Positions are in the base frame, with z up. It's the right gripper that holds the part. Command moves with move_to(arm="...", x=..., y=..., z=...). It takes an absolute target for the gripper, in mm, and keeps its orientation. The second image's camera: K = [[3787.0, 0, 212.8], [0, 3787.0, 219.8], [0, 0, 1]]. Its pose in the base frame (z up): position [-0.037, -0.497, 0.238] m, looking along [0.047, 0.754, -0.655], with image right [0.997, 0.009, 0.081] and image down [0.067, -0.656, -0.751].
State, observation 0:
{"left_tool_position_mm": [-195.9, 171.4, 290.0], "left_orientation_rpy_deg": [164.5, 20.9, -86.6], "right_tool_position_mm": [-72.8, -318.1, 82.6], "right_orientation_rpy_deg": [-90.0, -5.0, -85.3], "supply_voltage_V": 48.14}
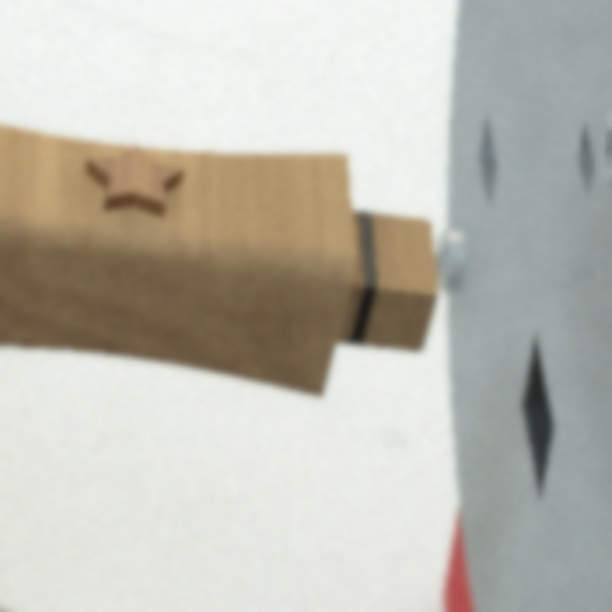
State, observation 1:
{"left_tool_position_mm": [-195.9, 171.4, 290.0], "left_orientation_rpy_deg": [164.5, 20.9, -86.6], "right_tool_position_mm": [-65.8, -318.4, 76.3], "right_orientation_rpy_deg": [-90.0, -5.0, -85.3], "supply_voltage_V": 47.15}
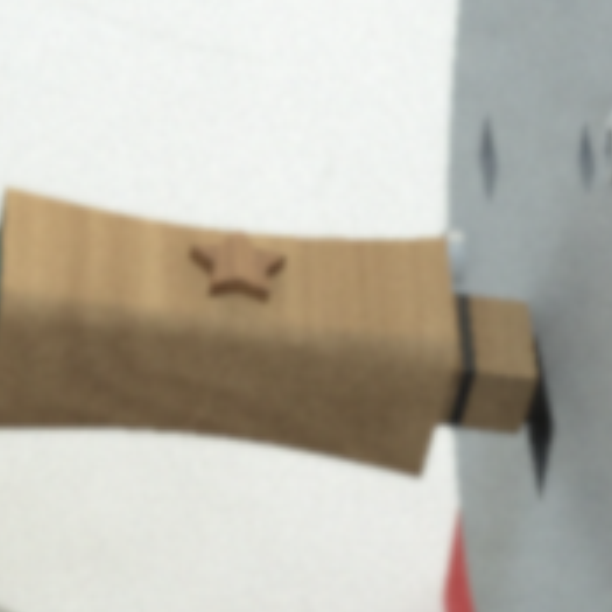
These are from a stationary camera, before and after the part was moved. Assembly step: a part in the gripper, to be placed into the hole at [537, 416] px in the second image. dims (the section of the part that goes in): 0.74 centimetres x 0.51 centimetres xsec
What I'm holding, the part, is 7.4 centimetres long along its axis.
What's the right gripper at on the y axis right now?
-318.4 mm
